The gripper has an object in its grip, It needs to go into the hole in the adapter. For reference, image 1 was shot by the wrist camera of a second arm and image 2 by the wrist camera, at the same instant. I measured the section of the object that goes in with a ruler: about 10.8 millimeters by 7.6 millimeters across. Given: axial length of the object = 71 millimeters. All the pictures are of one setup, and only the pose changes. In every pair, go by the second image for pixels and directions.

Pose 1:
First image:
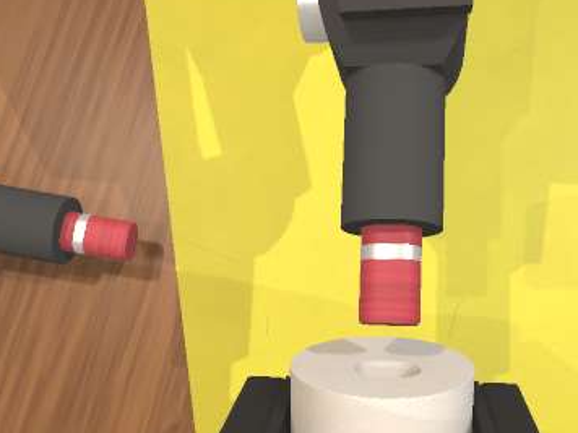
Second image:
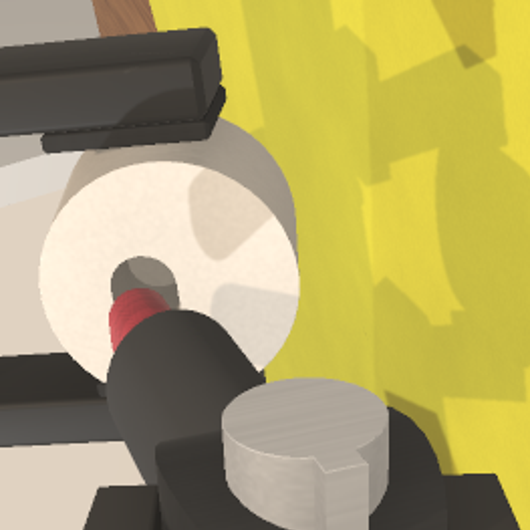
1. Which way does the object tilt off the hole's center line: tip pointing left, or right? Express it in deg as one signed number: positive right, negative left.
-18
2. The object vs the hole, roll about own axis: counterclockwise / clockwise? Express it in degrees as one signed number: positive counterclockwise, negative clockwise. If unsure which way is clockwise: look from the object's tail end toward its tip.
-5
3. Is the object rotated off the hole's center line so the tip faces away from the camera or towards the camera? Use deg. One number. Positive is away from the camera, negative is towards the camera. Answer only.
7
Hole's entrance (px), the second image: x=146, y=298
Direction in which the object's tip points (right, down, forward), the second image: [-0.34, -0.49, 0.80]
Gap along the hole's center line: 8.3 mm

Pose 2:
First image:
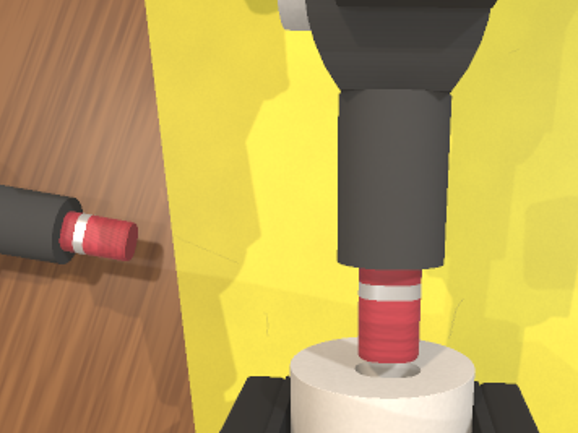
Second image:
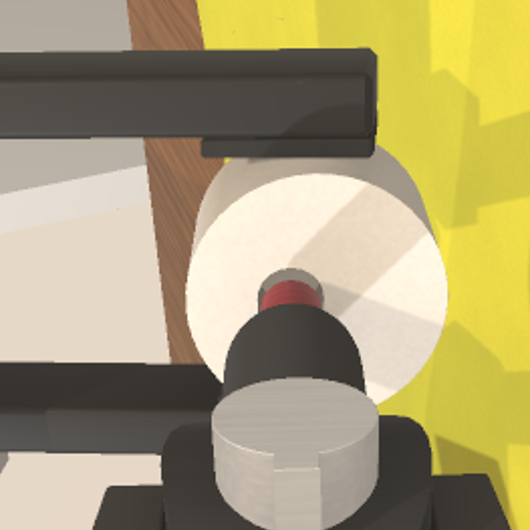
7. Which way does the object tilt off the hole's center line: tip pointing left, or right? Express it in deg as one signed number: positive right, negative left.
0
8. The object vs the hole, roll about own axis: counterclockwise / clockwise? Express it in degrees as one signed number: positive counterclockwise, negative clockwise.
0
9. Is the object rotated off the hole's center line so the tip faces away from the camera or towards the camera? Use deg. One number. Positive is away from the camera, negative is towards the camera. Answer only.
0
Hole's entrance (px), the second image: x=291, y=311
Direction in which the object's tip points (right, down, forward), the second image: [-0.02, -0.51, 0.86]
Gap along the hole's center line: 2.4 mm

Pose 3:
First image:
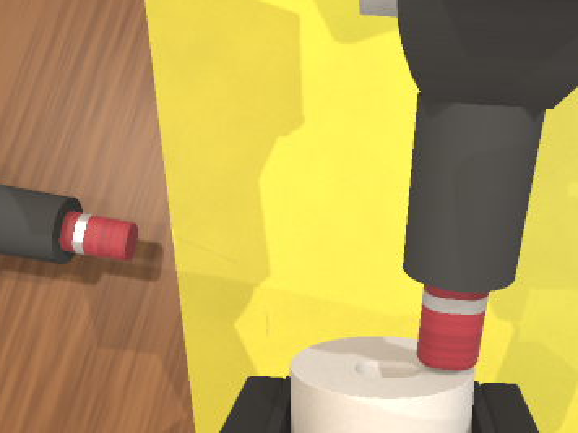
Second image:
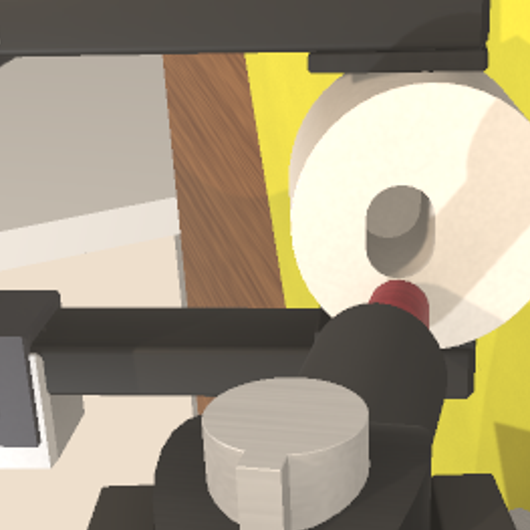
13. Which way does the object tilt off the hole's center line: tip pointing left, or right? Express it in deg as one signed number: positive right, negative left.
14
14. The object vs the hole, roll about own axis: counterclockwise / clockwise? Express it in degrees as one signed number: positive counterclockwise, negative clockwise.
0
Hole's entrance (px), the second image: x=400, y=232
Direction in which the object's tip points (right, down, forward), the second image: [0.22, -0.51, 0.83]
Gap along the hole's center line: 2.3 mm
